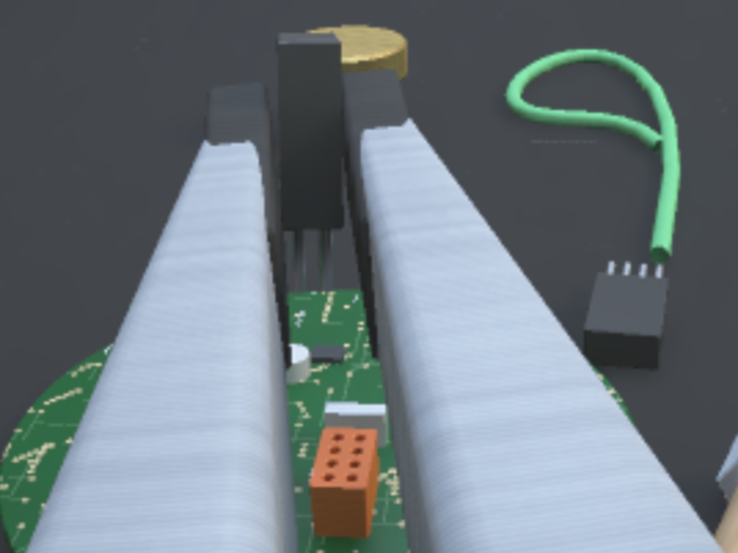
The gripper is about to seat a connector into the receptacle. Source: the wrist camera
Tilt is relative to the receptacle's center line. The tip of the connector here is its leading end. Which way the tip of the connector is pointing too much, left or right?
It points too much to the left.
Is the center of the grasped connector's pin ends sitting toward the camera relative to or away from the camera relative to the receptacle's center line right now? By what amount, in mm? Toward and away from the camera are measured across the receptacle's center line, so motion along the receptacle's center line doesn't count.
toward, 4 mm
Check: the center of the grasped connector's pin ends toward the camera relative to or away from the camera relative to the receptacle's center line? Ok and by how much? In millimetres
toward, 4 mm
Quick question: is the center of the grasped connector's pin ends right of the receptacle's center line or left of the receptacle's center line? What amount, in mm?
left, 3 mm
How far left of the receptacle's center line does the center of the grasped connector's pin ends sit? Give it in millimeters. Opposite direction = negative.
+3
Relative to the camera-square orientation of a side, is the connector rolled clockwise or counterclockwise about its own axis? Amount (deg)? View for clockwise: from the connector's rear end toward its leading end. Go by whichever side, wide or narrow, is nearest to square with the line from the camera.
counterclockwise, 2°
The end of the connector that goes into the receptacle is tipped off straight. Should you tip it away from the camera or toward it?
away
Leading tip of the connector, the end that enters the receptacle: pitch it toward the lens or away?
Away
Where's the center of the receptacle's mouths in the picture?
(344, 456)
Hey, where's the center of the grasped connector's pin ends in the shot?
(312, 278)
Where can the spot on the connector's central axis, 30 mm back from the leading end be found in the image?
(308, 59)
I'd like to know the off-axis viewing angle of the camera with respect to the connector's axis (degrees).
74°
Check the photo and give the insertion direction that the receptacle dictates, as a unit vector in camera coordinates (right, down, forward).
[0.04, 0.93, 0.36]
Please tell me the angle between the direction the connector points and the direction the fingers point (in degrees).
110°
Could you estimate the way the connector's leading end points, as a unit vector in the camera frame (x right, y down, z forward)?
[0.01, 0.98, 0.17]
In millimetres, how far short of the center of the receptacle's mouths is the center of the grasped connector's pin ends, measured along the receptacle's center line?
33 mm
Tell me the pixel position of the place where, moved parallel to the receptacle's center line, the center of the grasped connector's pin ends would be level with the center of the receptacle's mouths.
(326, 472)
